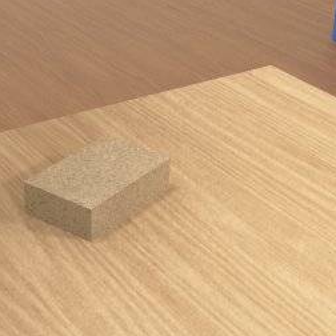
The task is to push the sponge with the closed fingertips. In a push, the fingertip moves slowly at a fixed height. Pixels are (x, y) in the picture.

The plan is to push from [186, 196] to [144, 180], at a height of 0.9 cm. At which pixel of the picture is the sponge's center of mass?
[98, 185]

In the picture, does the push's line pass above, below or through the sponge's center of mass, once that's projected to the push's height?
Above it

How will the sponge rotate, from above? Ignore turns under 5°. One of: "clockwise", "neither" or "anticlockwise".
anticlockwise
